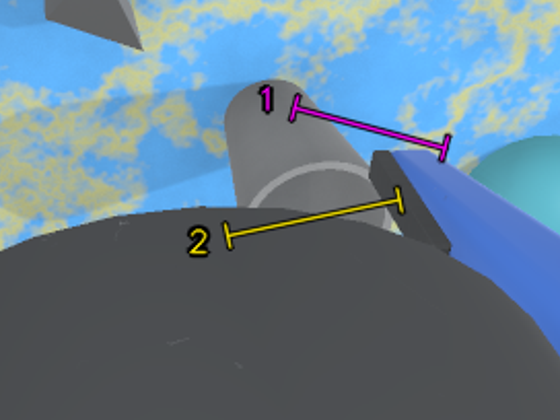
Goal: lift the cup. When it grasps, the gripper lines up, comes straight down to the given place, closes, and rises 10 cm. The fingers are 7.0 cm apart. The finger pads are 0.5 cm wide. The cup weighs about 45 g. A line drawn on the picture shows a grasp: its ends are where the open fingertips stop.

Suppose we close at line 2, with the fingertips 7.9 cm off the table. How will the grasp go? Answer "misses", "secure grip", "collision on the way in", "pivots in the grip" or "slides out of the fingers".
secure grip
